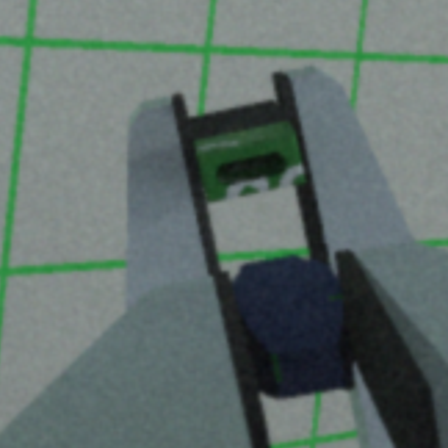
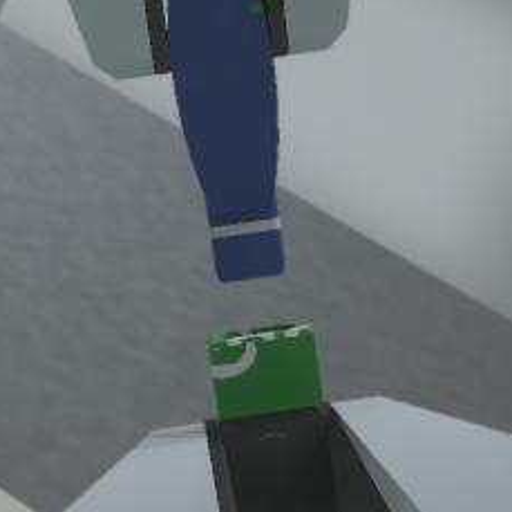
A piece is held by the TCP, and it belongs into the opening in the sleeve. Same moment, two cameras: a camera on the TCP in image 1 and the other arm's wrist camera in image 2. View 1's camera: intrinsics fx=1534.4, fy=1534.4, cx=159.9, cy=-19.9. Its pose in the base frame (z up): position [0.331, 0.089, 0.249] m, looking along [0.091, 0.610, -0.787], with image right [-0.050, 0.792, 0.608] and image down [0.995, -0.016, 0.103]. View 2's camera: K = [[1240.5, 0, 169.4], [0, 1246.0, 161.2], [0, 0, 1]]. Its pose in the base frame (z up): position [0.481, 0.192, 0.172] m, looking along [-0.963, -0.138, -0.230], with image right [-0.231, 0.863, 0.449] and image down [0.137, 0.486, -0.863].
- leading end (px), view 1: [270, 265]
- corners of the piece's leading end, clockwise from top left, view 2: [221, 280], [282, 271], [283, 274], [221, 283]
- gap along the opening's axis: 6.9 mm

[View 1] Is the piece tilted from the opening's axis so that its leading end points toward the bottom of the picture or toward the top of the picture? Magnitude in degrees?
0 deg
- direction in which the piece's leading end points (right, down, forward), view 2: [0.15, 0.99, 0.09]

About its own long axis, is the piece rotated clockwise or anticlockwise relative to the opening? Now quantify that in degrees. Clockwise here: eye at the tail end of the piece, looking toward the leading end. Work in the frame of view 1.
2 deg clockwise
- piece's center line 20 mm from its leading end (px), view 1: [292, 326]
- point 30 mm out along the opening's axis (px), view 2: [214, 25]
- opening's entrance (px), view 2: [258, 330]

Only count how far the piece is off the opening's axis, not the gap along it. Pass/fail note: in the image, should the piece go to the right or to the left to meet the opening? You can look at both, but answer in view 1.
To the left

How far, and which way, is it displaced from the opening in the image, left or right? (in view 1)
1.3 mm right
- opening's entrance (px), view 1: [251, 168]

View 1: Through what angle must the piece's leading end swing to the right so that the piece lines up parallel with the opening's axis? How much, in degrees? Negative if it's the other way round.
0

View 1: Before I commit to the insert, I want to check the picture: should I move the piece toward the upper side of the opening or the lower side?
Move it toward the upper side in the picture.

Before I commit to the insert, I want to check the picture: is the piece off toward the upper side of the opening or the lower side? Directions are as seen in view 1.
It's off toward the lower side in the picture.
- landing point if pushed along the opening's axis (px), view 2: [262, 351]
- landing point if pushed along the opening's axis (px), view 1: [264, 247]
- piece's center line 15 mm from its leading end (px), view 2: [228, 114]
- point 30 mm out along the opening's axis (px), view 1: [281, 240]
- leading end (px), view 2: [251, 277]

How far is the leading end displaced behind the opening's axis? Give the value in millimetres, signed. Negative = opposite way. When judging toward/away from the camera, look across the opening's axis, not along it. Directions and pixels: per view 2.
-8.3

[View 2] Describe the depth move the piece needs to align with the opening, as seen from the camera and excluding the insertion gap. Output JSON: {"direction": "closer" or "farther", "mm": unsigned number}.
{"direction": "farther", "mm": 8.3}
